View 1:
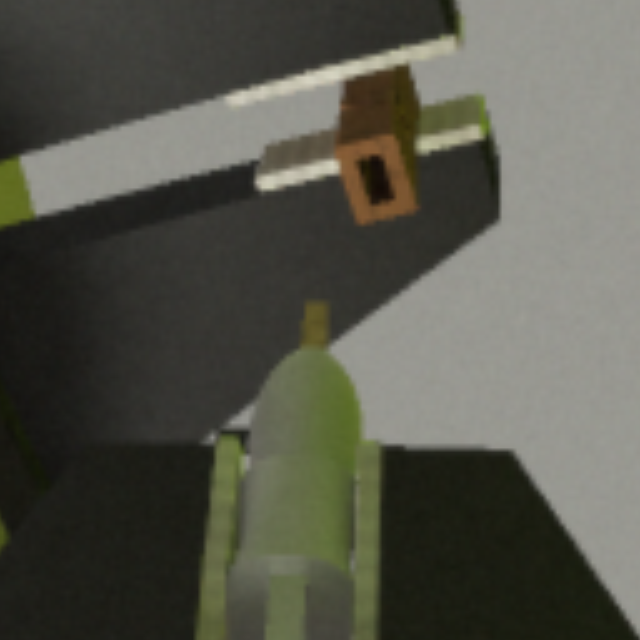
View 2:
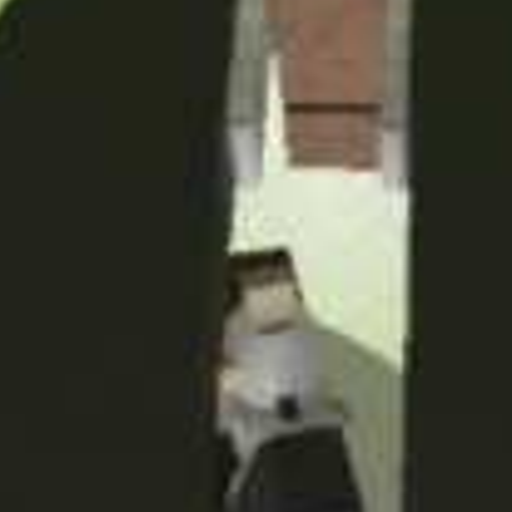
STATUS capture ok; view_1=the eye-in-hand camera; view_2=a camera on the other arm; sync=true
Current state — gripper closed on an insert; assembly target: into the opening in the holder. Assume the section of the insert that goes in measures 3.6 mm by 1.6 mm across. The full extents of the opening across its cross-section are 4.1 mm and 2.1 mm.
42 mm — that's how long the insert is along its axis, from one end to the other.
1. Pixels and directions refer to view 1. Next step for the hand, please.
Turn the insert 17 deg anticlockwise, as seen from its back end. Move the insert 3.3 mm to the right and 7.0 mm nearer to the camera. Then push it straight in.
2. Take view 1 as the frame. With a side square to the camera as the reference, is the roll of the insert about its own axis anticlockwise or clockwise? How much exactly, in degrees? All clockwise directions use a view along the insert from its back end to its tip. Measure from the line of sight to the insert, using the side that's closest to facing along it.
Unclear from this view: somewhere between 10 deg clockwise and 18 deg anticlockwise. A closer look or another angle would help.
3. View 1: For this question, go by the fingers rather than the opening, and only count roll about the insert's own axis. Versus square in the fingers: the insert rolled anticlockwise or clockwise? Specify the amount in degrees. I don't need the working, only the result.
0 deg
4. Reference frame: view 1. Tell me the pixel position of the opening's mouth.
(375, 179)
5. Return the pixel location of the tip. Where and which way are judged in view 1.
(317, 321)
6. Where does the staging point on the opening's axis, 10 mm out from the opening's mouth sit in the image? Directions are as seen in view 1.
(371, 238)
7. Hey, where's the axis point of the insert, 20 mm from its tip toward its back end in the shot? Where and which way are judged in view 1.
(301, 489)
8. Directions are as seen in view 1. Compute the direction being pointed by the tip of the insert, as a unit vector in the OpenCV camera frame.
[-0.01, -0.67, 0.75]
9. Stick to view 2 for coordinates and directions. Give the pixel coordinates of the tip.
(267, 277)
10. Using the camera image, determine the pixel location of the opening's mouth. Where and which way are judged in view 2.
(337, 140)
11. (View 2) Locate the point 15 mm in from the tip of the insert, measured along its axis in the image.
(273, 356)
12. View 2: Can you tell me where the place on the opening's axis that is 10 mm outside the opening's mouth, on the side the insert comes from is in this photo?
(341, 208)
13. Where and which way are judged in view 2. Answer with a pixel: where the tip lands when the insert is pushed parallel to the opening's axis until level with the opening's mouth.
(257, 208)
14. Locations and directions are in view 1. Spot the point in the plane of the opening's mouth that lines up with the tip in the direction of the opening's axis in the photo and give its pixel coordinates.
(325, 254)
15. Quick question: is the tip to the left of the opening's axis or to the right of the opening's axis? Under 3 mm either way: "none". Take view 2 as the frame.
Left
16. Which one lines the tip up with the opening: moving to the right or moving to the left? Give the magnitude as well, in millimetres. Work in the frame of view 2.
6.0 mm right
